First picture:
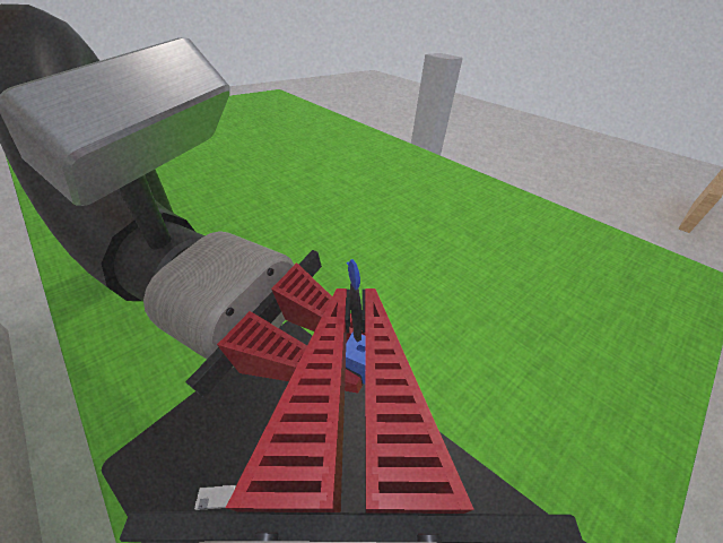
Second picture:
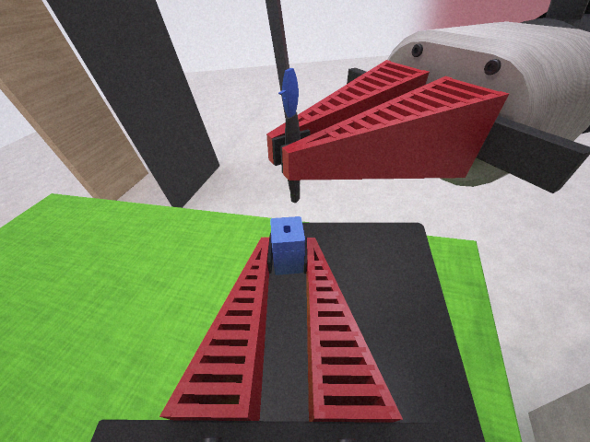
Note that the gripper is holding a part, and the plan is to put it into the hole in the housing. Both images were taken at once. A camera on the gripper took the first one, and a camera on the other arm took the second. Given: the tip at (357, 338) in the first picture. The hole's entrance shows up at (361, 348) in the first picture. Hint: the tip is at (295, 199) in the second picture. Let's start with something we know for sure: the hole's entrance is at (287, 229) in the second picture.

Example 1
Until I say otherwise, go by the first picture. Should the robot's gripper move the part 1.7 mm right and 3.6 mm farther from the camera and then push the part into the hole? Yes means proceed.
No. Tilt the part's rear end 3 deg closer to the camera, pivoting on its tip. Turn it 38 deg counterclockwise, as seen from its rear end. Then make that move, and slide it straight in.
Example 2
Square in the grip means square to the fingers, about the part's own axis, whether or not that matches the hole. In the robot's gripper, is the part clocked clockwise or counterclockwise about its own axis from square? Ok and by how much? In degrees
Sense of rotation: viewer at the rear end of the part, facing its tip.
Hard to tell from this view: probably between 9 deg counterclockwise and 42 deg counterclockwise. A closer look or another angle would help.
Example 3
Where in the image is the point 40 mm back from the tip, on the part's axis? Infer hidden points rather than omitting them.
(354, 279)
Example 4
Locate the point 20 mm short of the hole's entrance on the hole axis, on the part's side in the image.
(360, 327)
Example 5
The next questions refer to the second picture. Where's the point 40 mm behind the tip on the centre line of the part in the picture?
(290, 101)
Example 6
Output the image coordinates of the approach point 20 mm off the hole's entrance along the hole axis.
(285, 194)
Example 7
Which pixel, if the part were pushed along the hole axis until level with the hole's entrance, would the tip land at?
(295, 228)
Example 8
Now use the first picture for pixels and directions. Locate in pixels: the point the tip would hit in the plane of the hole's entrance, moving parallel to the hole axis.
(358, 354)
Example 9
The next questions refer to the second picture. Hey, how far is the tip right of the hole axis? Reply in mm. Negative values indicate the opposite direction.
3.9
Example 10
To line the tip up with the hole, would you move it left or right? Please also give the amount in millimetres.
Left, 3.9 mm
